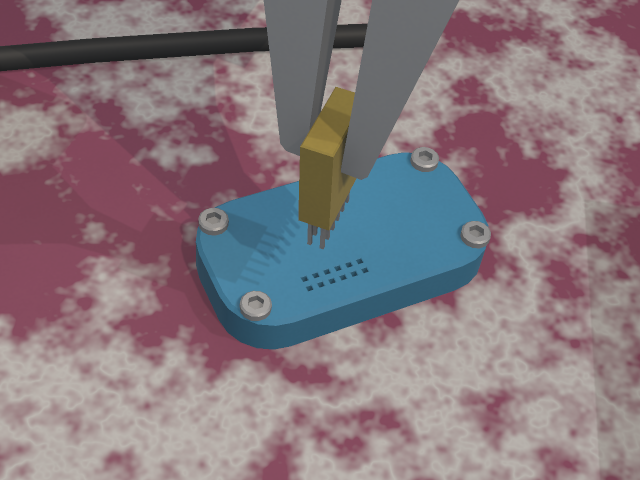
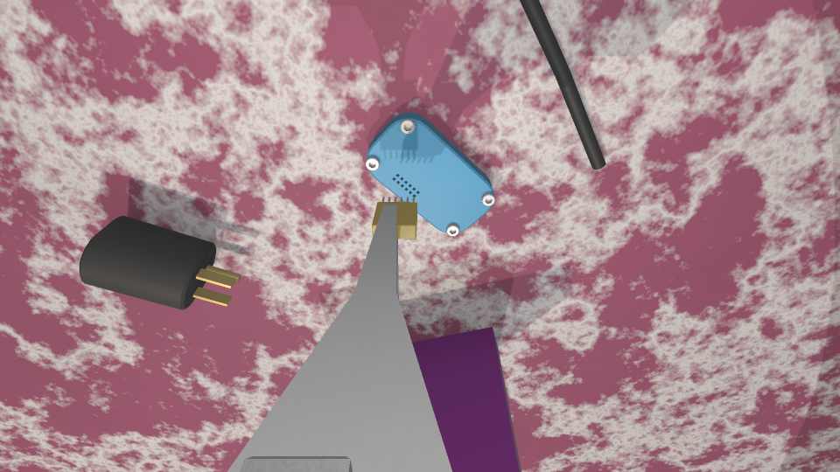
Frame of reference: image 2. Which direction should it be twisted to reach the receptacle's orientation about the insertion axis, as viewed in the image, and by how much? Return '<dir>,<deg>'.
clockwise,43.1
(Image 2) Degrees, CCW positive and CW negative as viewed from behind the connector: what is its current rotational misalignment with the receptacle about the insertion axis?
43.1°
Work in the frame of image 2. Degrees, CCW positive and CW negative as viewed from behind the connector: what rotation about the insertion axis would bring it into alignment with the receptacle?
-43.1°
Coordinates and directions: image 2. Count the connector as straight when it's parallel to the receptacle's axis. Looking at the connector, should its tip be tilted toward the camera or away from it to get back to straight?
toward
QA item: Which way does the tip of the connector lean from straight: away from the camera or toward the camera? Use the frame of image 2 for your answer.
The tip leans 2.6° away from the camera.
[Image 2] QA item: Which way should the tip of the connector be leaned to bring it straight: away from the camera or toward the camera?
The tip should be leaned 2.6° toward the camera.
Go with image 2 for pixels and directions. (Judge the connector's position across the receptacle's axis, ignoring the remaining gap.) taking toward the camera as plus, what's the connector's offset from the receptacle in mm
+2 mm
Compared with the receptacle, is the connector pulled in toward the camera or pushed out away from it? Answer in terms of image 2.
Pulled in
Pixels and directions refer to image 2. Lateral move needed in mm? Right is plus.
3 mm
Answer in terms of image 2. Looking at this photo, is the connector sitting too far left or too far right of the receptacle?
It's sitting too far left.
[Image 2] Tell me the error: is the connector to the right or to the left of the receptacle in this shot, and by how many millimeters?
To the left, 3 millimeters
